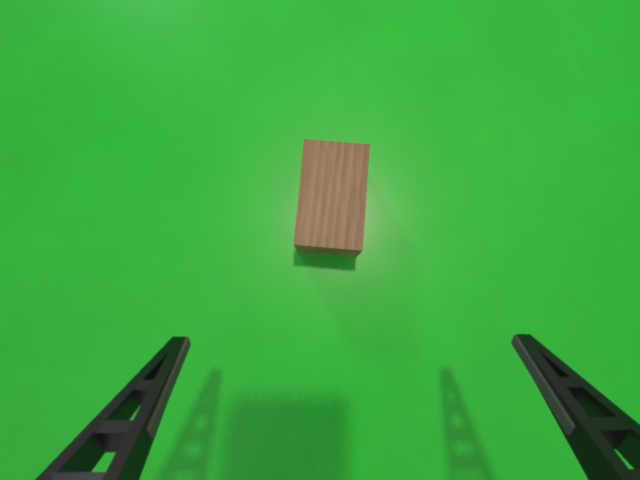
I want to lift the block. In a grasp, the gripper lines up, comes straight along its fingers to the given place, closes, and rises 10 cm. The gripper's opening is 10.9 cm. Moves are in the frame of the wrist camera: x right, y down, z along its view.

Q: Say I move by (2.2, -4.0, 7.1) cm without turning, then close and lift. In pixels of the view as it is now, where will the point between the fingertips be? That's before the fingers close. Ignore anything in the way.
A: (380, 228)

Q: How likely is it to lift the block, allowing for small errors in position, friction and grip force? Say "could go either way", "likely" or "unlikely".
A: could go either way

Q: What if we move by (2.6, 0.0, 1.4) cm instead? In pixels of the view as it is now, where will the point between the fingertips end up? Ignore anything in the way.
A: (415, 328)

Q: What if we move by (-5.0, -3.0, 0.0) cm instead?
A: (204, 251)

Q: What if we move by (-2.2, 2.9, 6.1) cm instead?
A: (297, 361)

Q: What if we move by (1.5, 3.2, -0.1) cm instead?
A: (394, 435)

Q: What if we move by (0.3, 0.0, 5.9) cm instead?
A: (347, 306)

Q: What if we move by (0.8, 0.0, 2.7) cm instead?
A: (365, 320)

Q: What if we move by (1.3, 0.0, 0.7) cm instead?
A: (385, 334)

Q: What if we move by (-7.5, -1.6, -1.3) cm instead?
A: (106, 298)
